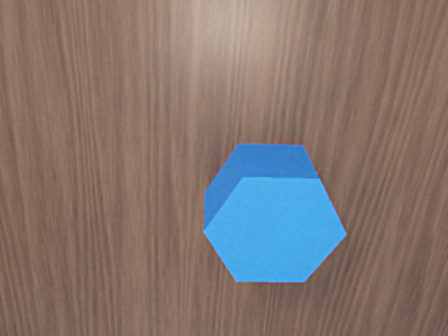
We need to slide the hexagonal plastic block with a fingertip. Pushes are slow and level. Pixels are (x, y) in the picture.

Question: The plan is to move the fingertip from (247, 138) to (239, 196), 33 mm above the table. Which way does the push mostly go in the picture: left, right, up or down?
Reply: down

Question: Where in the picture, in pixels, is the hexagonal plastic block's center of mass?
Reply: (270, 211)

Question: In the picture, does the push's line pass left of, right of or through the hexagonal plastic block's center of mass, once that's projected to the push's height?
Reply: Left of it

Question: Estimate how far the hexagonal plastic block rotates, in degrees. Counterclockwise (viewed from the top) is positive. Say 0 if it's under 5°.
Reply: 15
